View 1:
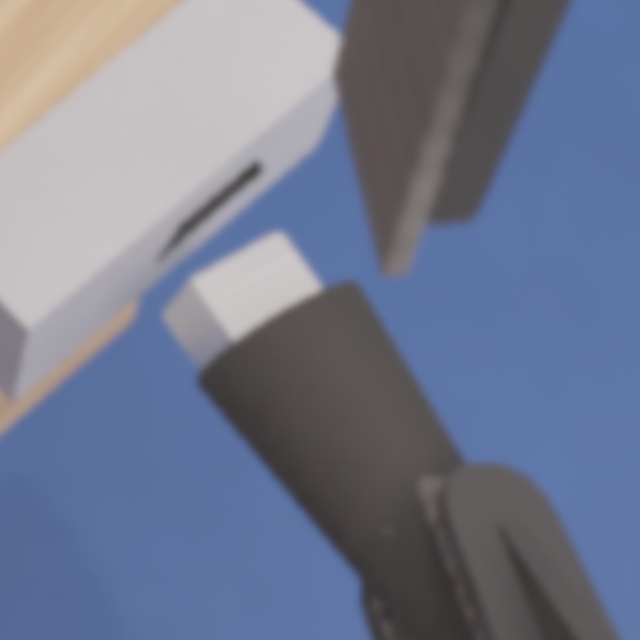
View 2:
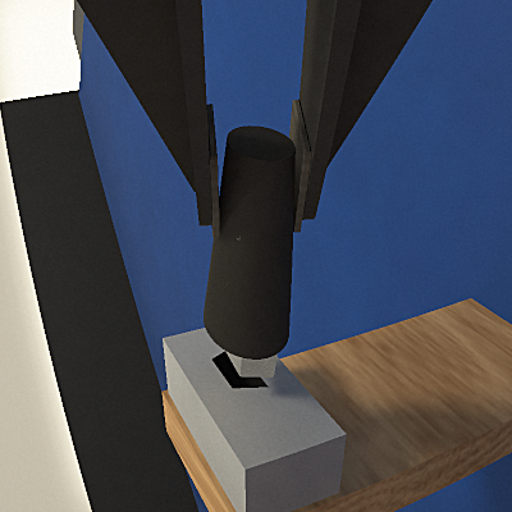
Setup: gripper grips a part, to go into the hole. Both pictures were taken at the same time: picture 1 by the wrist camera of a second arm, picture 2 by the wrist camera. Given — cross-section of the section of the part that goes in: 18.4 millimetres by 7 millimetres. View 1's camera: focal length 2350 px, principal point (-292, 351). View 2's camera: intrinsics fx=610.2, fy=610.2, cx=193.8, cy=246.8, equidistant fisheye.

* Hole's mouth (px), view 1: (213, 205)
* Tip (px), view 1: (229, 266)
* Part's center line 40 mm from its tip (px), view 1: (428, 545)
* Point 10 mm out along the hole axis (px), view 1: (274, 261)
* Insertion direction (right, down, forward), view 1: [-0.65, -0.69, 0.32]
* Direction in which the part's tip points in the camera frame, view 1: [-0.48, -0.80, 0.35]
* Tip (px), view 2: (242, 354)
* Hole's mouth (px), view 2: (236, 369)
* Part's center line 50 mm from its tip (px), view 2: (259, 159)
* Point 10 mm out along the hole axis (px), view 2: (235, 334)
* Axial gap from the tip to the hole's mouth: 7 mm
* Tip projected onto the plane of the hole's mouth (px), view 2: (243, 379)
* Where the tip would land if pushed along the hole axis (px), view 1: (187, 227)
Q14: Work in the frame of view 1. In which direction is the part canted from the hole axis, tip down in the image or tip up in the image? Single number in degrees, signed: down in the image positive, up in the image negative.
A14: -10.9
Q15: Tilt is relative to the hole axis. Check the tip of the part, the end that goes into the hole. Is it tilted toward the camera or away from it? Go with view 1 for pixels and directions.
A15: Away from it
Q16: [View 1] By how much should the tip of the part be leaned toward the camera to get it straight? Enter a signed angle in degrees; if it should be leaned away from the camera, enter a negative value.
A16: 5.1°
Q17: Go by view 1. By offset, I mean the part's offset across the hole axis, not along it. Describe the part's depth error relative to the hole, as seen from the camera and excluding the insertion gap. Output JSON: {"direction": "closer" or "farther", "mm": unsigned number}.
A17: {"direction": "closer", "mm": 2}
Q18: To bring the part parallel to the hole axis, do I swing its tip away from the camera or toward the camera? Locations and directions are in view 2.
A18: Toward
